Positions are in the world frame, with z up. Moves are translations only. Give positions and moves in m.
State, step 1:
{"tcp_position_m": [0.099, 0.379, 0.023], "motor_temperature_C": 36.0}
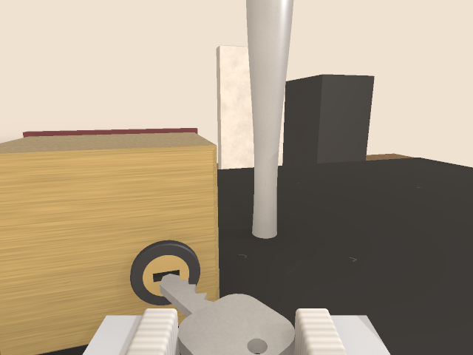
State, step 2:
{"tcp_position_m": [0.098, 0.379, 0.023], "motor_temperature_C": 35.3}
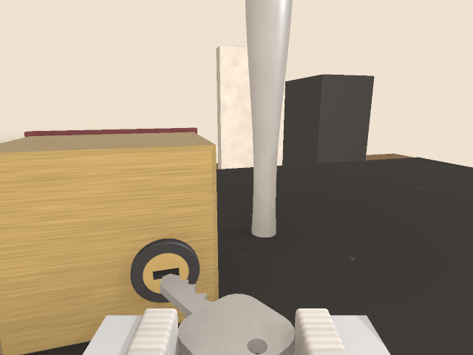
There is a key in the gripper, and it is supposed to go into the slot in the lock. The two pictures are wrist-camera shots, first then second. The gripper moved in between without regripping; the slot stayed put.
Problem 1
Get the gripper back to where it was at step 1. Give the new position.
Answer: [0.099, 0.379, 0.023]
